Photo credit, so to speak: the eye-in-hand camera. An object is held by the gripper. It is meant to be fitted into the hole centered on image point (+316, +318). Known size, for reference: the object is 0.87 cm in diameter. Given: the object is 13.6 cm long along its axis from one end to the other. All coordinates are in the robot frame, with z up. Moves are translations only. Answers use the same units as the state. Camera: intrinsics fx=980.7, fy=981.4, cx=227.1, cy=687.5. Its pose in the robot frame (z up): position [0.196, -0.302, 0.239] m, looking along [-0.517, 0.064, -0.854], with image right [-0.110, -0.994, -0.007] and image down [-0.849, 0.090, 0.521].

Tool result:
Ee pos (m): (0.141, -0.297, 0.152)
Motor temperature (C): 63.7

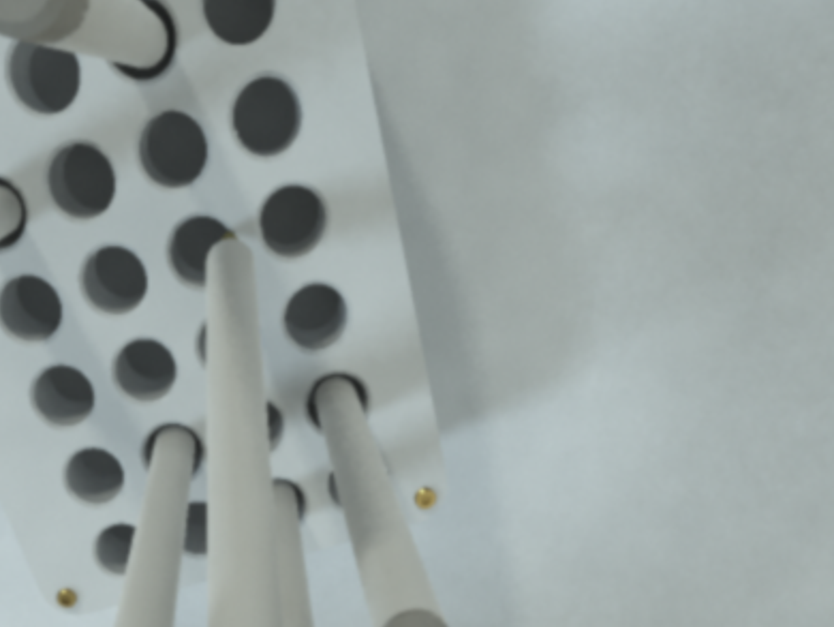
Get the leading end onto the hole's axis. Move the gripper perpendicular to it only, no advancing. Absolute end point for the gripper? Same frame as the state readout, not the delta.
(0.124, -0.313, 0.152)

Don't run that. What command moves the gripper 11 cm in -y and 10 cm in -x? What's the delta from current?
(-0.100, -0.110, 0.000)
